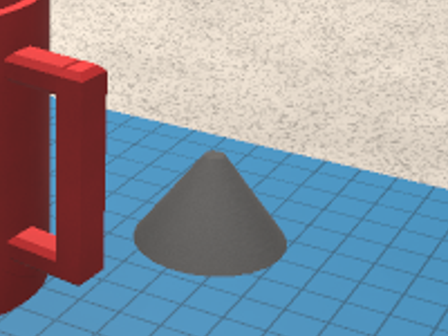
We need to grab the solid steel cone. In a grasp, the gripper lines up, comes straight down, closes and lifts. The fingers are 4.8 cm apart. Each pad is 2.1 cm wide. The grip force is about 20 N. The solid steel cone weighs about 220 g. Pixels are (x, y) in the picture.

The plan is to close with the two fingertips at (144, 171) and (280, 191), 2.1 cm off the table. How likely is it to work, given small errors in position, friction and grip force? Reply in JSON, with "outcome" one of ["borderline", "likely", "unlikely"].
{"outcome": "borderline"}
